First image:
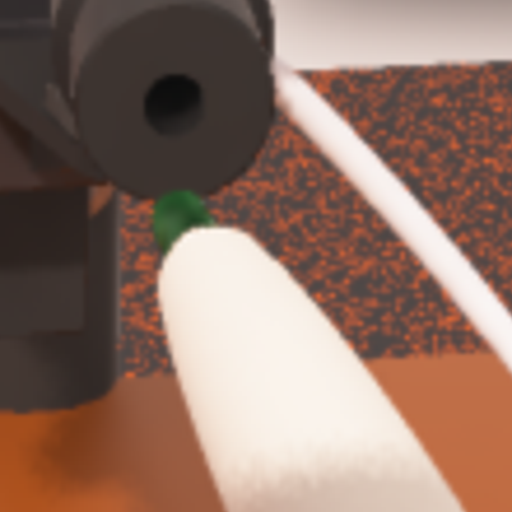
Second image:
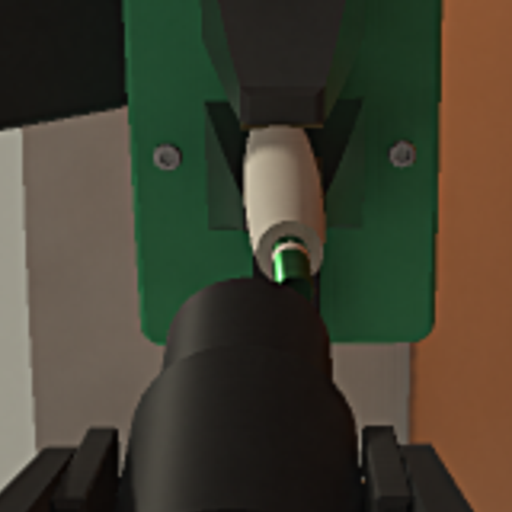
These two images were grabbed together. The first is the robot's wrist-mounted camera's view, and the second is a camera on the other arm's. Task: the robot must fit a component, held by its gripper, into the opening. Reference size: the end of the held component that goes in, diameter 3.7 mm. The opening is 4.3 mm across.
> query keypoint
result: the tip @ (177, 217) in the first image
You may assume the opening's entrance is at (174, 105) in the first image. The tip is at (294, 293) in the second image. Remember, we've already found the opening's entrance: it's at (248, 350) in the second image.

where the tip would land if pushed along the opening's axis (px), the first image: (168, 163)
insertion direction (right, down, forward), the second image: [0.03, 0.28, -0.96]
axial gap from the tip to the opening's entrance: 10.9 mm

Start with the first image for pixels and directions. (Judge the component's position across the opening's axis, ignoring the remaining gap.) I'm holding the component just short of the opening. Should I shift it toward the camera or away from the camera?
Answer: I should shift it toward the camera.
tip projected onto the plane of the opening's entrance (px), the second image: (295, 347)

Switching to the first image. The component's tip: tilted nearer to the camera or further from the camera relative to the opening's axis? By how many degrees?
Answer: 0.2 degrees further
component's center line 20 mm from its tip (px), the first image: (239, 330)

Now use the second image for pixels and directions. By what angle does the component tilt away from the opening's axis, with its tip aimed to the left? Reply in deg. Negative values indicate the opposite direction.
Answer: -1.5

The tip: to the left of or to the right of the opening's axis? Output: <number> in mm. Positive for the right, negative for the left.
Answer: 3.9

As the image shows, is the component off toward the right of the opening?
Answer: Yes
